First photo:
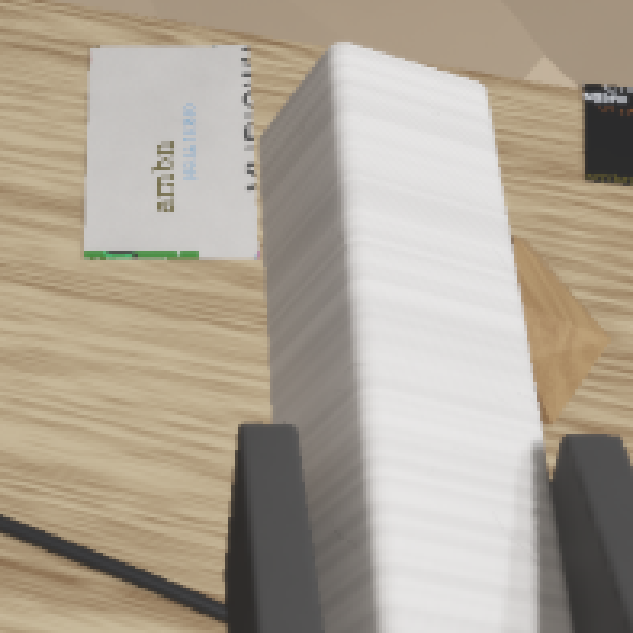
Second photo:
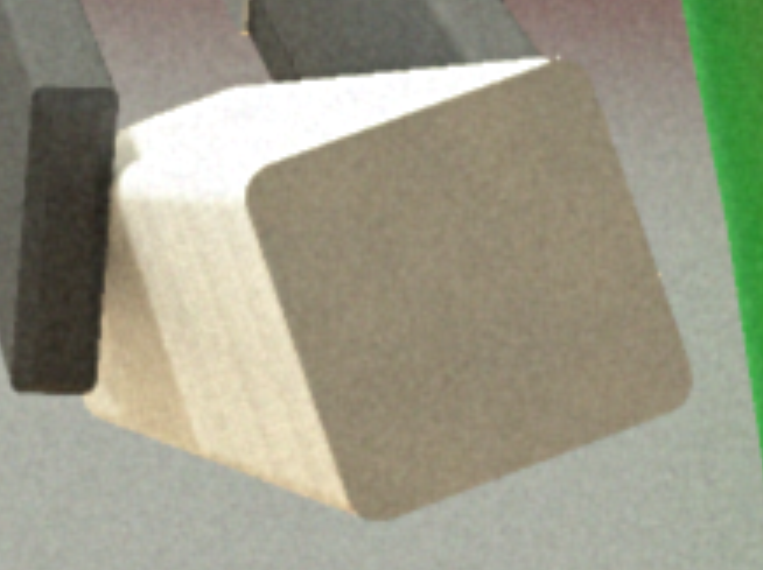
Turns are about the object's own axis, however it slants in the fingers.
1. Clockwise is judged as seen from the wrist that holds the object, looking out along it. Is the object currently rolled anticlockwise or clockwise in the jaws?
clockwise

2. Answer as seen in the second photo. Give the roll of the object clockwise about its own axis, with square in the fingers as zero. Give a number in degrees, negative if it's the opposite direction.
-21

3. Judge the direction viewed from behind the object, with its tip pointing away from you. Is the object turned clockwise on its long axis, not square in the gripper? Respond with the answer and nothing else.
yes

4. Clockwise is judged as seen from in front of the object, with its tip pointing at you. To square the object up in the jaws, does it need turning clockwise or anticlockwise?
clockwise
